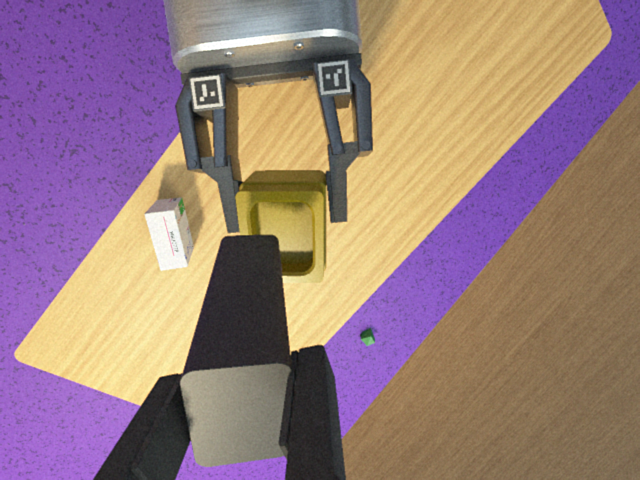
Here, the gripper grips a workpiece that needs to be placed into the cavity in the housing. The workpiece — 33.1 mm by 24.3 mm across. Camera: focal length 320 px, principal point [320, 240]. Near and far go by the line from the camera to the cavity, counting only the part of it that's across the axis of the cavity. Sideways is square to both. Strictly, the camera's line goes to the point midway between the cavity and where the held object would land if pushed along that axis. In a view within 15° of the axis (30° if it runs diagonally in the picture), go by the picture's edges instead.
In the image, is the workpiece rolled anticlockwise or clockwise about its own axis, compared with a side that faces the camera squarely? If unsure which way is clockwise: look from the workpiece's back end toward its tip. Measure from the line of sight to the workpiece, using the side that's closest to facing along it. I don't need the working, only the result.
Anticlockwise

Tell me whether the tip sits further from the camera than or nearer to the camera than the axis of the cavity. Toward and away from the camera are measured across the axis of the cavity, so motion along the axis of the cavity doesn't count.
Further

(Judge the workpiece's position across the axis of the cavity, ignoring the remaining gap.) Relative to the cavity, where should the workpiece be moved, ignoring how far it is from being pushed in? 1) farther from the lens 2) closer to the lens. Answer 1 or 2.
2

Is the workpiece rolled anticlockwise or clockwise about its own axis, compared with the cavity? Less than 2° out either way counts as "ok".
Clockwise

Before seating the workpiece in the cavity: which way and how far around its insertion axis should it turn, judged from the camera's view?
counterclockwise 3°

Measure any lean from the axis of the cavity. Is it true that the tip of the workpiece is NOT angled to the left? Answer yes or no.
no

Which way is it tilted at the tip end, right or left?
left

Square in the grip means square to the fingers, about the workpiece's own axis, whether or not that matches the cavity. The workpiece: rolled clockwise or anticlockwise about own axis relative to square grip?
Clockwise

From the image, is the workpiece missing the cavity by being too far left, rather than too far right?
Yes

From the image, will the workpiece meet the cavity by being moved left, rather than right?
No

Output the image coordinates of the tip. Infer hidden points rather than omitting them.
[251, 269]

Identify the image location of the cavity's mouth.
[282, 240]

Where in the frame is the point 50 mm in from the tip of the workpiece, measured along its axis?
[246, 350]

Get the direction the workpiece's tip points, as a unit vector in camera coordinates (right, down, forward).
[-0.16, -0.41, 0.90]

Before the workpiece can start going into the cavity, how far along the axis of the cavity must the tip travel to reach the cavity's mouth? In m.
0.0271 m

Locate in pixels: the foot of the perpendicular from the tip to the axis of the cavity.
[274, 265]

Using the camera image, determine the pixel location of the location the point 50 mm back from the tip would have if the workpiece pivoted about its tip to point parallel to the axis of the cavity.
[215, 352]

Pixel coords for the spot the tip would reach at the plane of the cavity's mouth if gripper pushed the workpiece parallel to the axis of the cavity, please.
[262, 243]

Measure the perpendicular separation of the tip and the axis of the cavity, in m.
0.0102 m
